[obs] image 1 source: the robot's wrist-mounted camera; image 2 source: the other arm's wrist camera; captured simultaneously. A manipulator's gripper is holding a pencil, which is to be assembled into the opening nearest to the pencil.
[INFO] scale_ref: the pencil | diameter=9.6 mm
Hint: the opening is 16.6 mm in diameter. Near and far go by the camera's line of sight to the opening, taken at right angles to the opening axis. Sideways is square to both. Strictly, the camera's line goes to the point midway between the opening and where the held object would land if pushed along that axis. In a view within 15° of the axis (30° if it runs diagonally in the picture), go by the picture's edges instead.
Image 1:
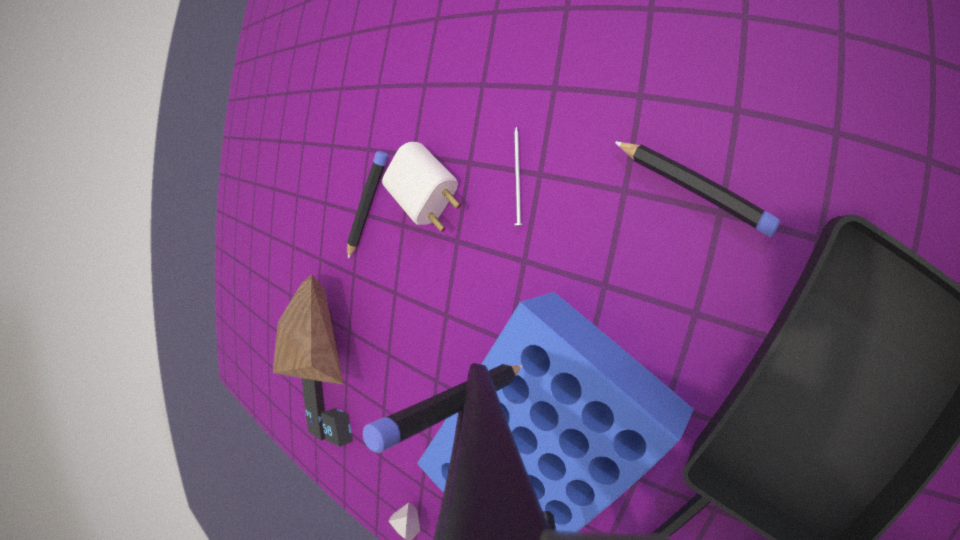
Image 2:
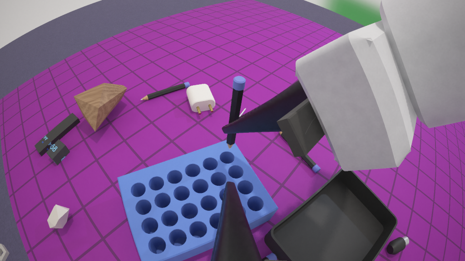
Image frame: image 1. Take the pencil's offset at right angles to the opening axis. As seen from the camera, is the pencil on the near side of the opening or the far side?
near
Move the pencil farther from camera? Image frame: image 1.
Yes
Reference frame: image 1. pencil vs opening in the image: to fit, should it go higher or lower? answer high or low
low
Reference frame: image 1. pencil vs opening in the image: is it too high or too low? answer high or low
high
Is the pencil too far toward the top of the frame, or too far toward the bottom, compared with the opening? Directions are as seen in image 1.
Too far toward the top
